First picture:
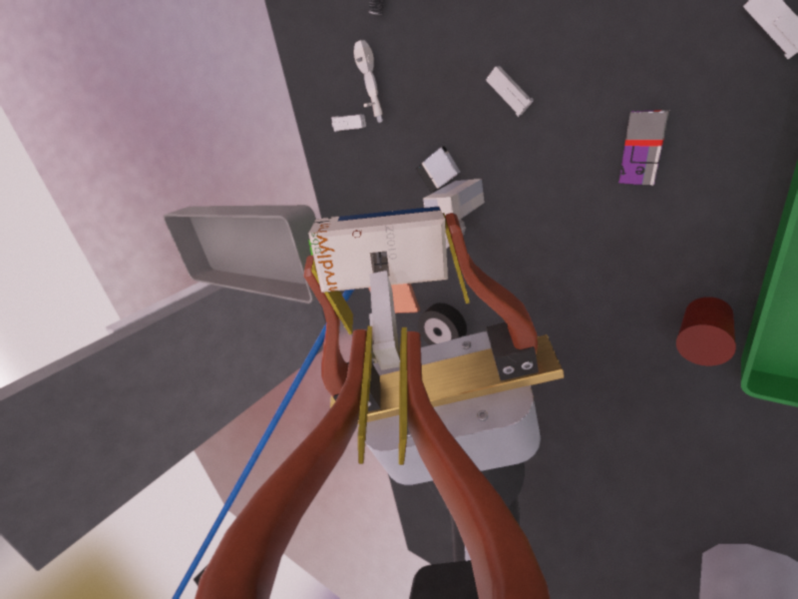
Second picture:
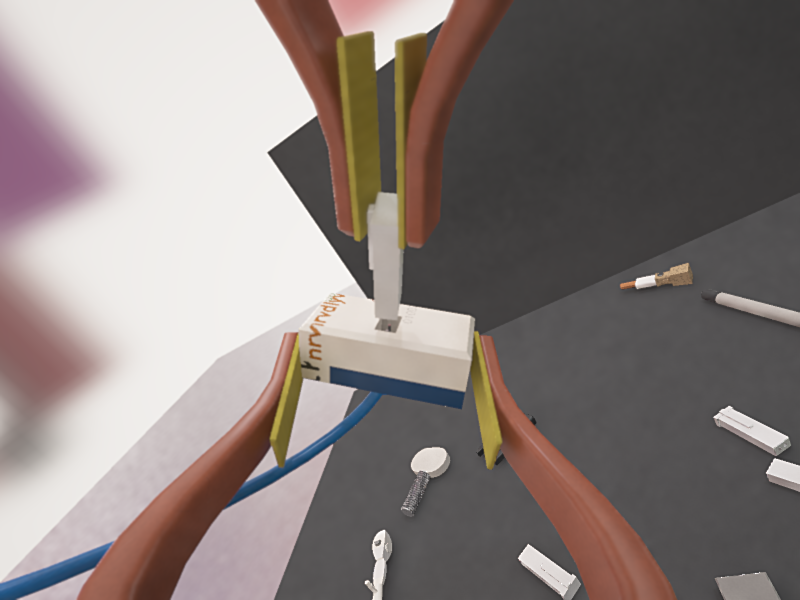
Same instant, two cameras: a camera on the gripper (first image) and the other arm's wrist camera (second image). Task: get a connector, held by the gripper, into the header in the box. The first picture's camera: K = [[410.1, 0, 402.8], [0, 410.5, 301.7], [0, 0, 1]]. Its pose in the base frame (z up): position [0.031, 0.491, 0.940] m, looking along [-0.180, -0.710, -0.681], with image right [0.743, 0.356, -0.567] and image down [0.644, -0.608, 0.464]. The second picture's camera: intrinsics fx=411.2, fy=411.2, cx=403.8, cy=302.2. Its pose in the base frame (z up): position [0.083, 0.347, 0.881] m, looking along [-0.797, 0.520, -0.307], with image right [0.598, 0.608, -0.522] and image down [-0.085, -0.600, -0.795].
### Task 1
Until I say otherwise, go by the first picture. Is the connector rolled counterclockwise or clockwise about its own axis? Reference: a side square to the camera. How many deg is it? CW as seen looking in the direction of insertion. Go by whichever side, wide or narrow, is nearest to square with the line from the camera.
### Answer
counterclockwise, 9.5°
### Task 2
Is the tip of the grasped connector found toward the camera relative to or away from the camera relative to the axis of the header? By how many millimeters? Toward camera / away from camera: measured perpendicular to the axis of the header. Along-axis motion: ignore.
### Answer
away, 3 mm
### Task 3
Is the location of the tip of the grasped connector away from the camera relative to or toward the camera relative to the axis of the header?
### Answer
away
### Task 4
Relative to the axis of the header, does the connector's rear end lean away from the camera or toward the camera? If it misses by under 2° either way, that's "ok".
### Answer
away
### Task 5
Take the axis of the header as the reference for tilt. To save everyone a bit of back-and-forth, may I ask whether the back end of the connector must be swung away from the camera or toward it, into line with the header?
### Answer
Toward
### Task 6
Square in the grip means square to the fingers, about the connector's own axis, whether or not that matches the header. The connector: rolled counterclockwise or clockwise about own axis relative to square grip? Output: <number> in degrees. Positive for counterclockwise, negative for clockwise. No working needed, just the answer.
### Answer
13.7
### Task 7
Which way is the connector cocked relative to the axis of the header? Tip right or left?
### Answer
left
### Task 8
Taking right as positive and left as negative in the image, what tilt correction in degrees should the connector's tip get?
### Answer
5.2°
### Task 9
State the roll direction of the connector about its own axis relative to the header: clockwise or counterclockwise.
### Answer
counterclockwise
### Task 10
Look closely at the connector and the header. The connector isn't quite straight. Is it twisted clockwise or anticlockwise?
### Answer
anticlockwise
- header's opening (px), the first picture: (380, 264)
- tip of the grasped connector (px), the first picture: (381, 281)
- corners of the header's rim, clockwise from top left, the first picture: (369, 252), (386, 250), (390, 276), (373, 277)
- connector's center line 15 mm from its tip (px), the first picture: (384, 317)
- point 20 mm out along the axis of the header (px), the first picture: (378, 291)
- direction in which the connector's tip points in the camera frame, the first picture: [-0.10, -0.77, 0.64]
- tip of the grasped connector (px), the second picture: (388, 305)
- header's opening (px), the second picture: (388, 322)
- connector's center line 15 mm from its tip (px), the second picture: (388, 262)
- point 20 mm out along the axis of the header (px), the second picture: (394, 251)
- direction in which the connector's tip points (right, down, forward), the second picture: [-0.04, 0.65, 0.76]
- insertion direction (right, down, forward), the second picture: [-0.08, 0.89, 0.46]
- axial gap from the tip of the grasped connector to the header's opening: 7 mm
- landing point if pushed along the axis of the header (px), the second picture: (386, 328)
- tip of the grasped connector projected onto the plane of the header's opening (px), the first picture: (381, 272)
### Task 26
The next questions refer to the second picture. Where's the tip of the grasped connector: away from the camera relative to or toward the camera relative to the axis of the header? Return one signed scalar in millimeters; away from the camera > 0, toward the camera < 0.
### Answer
-3
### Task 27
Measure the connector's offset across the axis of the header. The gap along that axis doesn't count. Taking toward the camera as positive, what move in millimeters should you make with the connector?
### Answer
-3 mm
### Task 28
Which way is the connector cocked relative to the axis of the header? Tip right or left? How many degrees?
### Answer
right, 2.3°
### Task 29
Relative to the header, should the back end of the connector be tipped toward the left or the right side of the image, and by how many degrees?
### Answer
Toward the right side, 2.3 degrees
